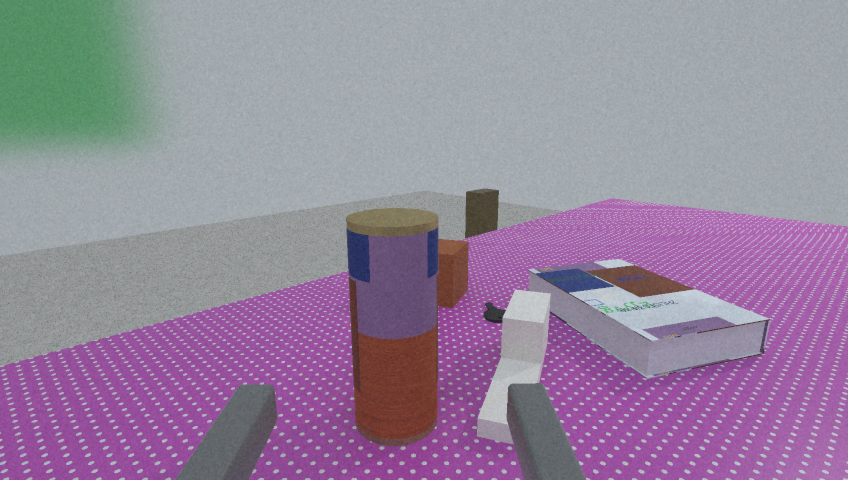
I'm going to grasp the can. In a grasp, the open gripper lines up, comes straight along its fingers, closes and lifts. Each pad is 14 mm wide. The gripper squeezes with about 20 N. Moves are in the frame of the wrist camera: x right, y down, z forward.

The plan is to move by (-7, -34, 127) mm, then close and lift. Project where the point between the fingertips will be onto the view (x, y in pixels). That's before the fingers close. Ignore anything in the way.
(394, 268)

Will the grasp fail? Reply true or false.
false
